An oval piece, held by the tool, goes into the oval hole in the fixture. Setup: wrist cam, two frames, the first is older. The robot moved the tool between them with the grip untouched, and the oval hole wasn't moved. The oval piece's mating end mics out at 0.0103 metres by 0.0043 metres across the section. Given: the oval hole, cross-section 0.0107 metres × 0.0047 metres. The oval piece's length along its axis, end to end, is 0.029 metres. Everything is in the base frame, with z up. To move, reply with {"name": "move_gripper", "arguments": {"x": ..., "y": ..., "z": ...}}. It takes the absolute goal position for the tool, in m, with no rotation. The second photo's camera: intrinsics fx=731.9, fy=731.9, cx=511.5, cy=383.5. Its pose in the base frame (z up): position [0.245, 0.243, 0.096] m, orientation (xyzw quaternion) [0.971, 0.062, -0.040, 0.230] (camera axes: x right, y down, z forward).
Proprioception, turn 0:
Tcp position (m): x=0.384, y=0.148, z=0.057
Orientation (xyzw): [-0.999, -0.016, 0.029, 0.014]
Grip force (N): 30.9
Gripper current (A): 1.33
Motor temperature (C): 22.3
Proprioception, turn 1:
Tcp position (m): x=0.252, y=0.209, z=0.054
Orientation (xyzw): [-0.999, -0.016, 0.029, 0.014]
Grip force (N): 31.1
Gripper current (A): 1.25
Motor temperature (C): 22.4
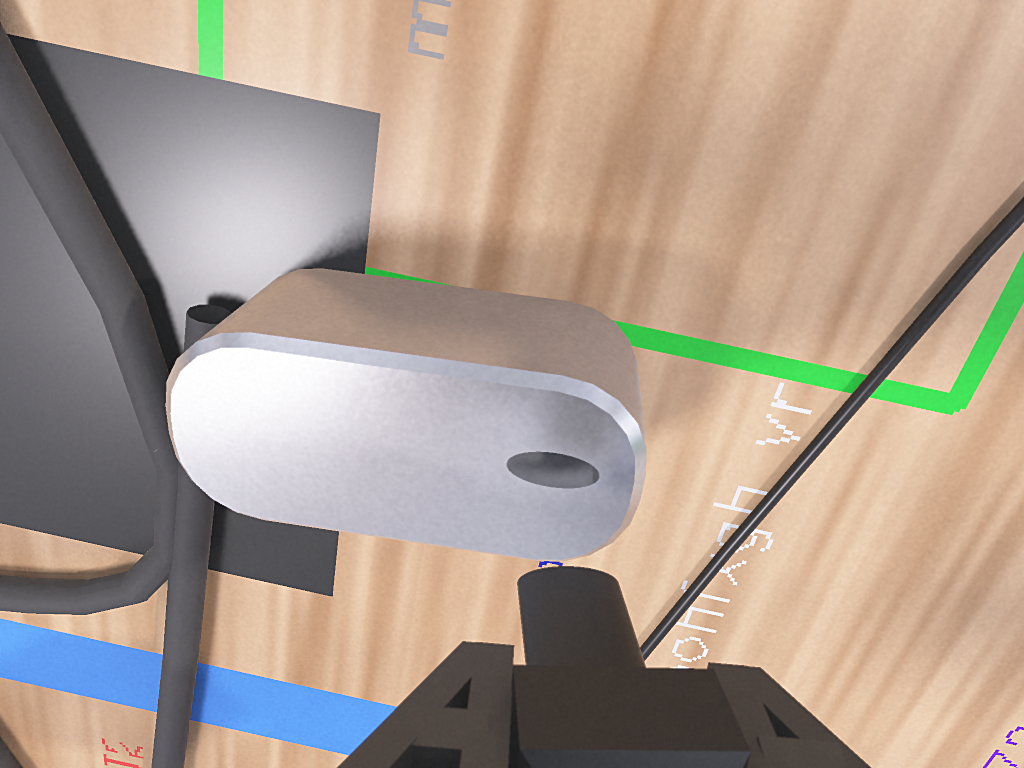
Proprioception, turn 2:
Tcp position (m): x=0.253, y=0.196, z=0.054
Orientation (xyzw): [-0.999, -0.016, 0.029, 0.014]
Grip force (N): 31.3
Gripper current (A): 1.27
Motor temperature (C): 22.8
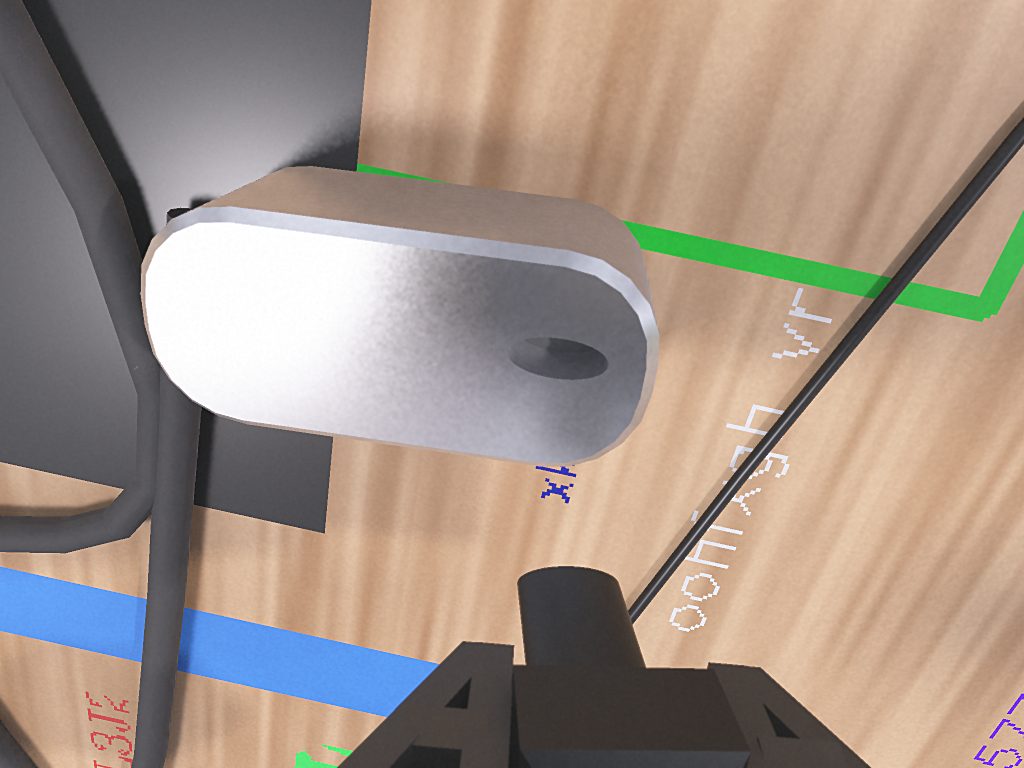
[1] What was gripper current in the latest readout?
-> 1.27 A
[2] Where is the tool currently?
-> x=0.253, y=0.196, z=0.054
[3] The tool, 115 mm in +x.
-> {"name": "move_gripper", "arguments": {"x": 0.368, "y": 0.196, "z": 0.054}}
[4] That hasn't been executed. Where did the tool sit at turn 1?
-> x=0.252, y=0.209, z=0.054
